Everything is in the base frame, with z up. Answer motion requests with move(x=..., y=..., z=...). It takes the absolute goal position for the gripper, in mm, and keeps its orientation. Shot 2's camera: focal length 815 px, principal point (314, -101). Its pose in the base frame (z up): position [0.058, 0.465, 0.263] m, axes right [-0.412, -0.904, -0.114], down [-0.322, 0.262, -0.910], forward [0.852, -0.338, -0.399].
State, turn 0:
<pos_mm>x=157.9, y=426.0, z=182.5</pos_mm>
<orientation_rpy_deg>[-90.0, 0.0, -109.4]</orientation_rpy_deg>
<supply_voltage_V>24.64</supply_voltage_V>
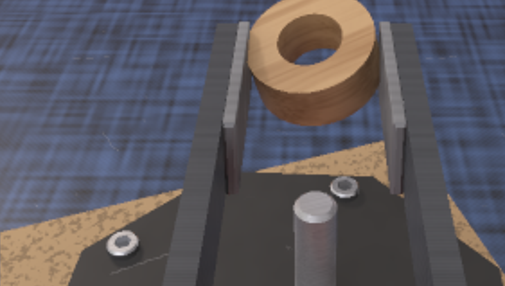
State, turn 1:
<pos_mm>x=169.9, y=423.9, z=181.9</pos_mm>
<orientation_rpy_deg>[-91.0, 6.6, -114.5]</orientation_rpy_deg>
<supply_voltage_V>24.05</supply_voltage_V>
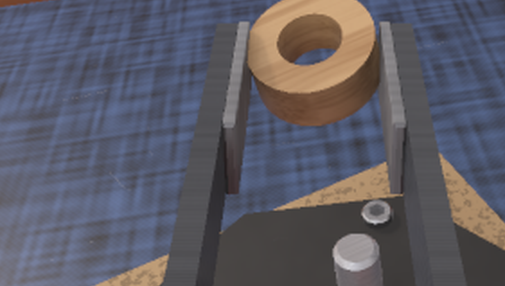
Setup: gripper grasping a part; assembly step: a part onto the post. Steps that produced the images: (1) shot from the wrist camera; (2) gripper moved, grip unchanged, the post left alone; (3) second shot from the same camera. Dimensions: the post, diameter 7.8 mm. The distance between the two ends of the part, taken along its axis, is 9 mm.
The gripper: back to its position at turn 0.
move(x=157.9, y=426.0, z=182.5)
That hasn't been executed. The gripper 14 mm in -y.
move(x=169.9, y=409.9, z=181.9)
